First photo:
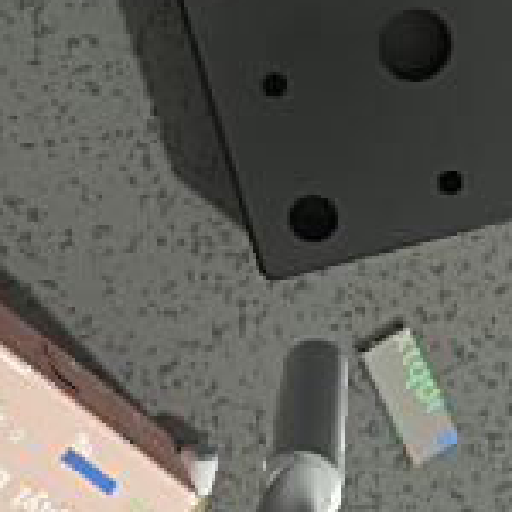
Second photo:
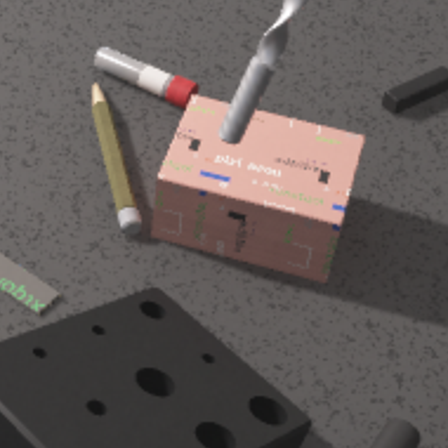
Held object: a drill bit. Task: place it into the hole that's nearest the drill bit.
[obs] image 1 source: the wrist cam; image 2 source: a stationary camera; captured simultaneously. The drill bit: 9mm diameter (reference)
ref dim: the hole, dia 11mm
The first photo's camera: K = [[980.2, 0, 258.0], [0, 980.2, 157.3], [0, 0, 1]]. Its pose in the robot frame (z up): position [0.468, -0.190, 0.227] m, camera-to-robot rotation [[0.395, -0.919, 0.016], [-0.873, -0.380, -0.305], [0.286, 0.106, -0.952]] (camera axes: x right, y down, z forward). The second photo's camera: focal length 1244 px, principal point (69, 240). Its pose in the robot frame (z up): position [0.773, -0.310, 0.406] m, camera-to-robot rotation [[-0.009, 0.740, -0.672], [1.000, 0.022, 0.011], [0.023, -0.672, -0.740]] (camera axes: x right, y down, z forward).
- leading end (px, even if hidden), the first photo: (315, 366)
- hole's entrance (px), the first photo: (313, 218)
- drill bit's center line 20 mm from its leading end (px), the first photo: (306, 437)
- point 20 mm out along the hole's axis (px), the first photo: (313, 245)
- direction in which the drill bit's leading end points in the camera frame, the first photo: [0.11, -0.21, 0.97]
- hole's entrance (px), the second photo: (152, 310)
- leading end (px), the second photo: (228, 139)
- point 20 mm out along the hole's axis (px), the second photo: (169, 270)
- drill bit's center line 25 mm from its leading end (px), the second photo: (256, 78)
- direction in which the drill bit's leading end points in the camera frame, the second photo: [-0.33, 0.80, 0.50]
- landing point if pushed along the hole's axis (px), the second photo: (155, 312)
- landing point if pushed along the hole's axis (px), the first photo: (312, 211)
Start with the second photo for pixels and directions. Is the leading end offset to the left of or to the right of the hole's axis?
right
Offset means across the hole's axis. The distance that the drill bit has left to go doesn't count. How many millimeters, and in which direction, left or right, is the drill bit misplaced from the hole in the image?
1.2 mm, right
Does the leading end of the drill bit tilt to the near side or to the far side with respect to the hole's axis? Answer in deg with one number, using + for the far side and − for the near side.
-3
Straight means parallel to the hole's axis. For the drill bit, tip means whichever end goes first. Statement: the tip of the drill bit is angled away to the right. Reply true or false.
false
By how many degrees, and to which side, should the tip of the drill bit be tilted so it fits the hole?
2° to the right
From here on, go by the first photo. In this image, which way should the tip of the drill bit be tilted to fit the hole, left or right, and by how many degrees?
Left, 4 degrees
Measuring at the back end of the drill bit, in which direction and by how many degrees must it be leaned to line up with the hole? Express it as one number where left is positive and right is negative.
-4°
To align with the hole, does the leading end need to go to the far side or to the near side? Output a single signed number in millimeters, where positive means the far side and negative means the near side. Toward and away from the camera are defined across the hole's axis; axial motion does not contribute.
1.6
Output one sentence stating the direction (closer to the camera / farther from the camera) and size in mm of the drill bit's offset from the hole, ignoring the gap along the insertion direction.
The drill bit is 1.6 mm closer to the camera.
